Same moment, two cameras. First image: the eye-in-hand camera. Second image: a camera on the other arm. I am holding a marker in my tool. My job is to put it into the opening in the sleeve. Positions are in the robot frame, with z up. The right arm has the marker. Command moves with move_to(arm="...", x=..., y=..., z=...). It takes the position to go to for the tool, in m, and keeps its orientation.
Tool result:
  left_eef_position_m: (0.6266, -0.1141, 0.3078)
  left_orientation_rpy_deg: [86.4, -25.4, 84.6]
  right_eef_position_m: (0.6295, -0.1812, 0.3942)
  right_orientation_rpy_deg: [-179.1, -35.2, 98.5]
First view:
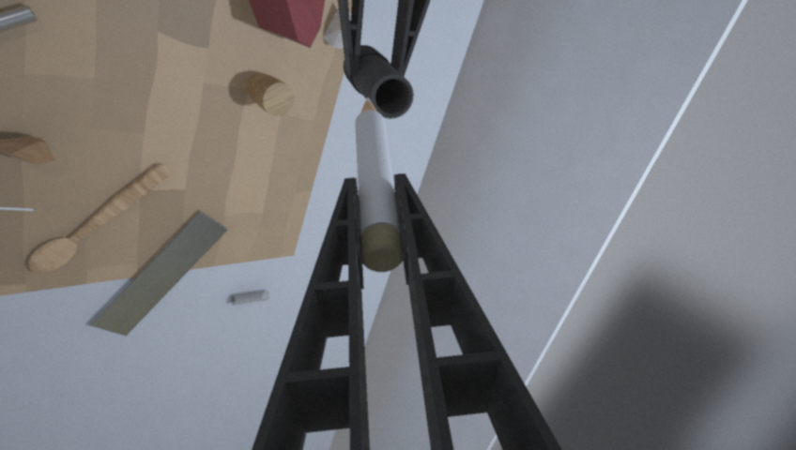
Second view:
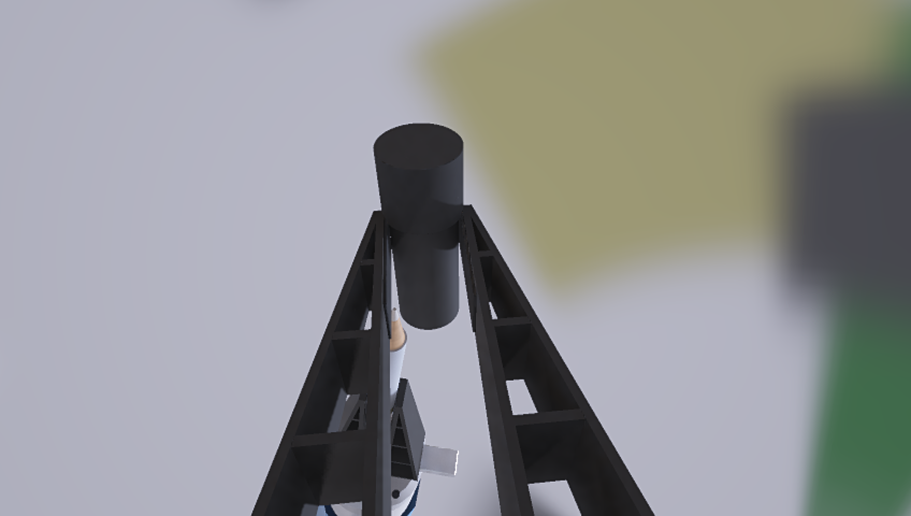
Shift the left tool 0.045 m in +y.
move_to(arm="left", x=0.6266, y=-0.0691, z=0.3078)
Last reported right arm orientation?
[-179.1, -35.2, 98.5]
